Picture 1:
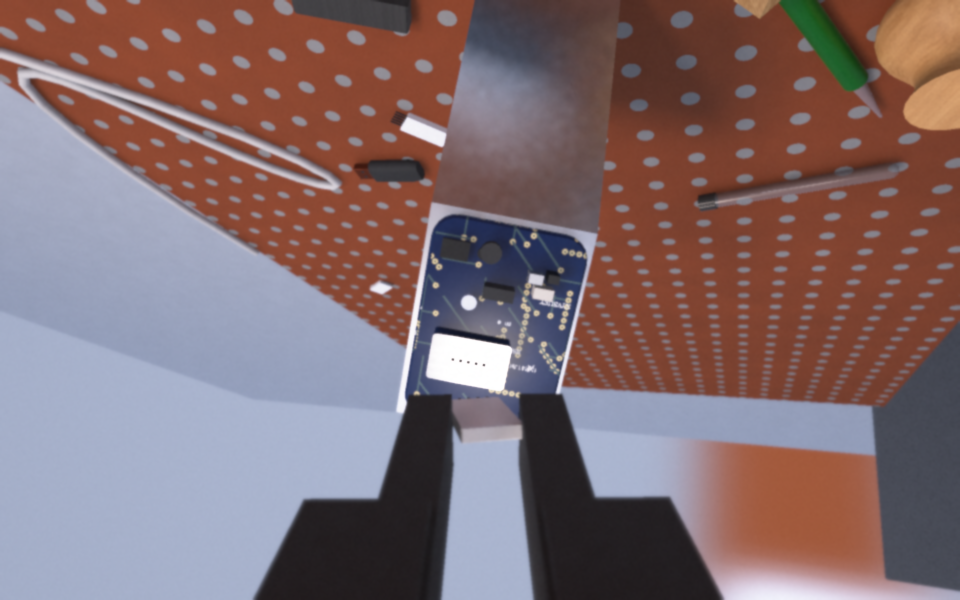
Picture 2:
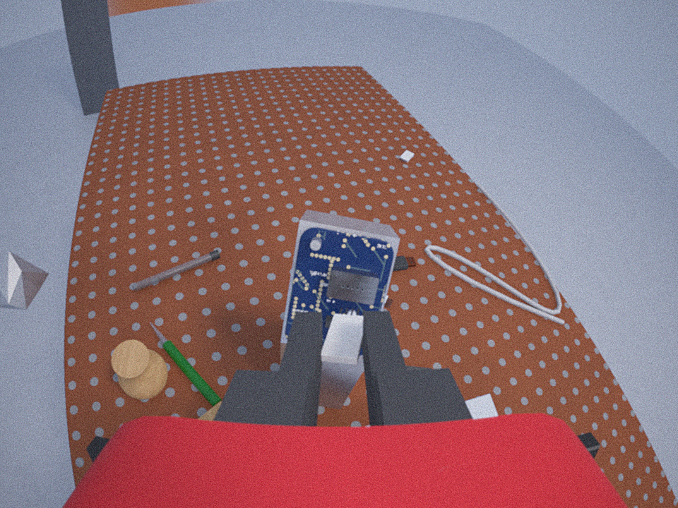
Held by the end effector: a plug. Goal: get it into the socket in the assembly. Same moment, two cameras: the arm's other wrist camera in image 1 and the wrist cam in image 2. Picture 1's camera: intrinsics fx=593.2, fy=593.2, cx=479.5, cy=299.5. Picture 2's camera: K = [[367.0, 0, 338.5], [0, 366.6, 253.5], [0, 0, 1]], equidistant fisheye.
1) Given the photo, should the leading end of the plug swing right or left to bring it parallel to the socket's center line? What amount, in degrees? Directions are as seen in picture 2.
Left, 11°
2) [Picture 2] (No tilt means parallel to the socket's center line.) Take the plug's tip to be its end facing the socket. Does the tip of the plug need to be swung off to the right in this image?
No.
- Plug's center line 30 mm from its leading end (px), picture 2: (340,352)
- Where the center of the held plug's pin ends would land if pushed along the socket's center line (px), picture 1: (470,362)
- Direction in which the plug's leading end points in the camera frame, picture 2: [0.18, -0.43, 0.88]
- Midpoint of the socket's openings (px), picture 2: (352,287)
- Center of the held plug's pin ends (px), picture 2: (352,309)
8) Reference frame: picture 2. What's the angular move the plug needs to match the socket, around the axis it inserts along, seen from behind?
11 degrees clockwise
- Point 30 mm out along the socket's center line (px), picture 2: (354,310)
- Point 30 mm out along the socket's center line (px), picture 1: (465,401)
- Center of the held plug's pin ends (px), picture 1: (468,398)
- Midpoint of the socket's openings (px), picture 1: (468,362)
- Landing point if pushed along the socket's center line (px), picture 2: (351,287)
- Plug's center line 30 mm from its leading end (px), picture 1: (488,428)
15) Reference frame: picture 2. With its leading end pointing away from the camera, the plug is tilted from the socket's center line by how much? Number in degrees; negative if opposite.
-10
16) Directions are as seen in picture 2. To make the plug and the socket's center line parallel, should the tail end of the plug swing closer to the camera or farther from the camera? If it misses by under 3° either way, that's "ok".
Closer
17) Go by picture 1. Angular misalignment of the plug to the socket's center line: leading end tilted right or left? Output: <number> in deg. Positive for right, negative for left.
-10
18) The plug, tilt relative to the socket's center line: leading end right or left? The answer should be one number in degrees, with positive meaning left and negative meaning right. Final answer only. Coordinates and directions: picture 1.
10
